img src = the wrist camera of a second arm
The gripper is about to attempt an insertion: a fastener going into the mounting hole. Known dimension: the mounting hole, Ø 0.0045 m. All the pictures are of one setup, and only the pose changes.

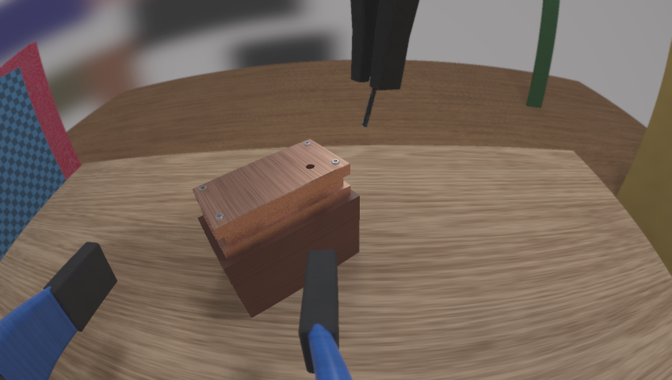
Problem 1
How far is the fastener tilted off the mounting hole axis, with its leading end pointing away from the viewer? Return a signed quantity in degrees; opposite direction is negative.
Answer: -13

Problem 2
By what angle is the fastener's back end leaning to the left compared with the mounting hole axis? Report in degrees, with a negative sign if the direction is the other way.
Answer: -16
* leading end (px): (364, 126)
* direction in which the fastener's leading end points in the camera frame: [-0.23, 0.88, 0.41]

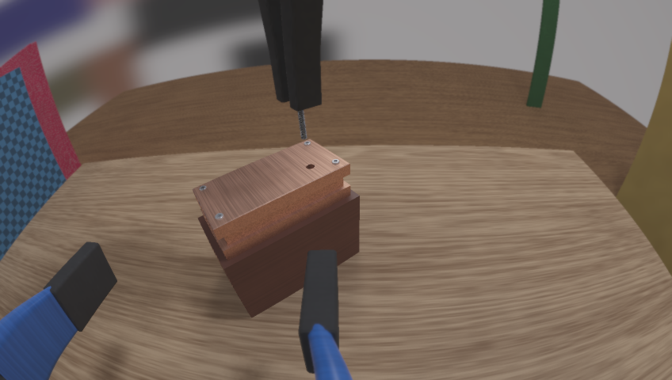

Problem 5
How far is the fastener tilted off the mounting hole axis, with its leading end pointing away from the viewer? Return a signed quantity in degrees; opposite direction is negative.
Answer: 8

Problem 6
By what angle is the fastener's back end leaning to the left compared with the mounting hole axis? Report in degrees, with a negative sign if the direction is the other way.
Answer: 1
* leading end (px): (304, 138)
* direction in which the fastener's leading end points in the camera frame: [0.04, 0.70, 0.71]

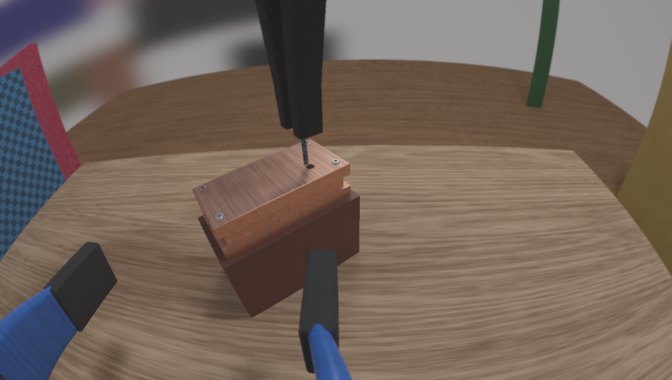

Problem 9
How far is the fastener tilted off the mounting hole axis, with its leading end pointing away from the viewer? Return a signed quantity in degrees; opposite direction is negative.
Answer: 0

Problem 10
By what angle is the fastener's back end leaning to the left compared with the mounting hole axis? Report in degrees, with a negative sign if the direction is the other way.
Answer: 0
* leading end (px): (306, 163)
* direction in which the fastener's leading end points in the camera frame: [0.05, 0.79, 0.61]
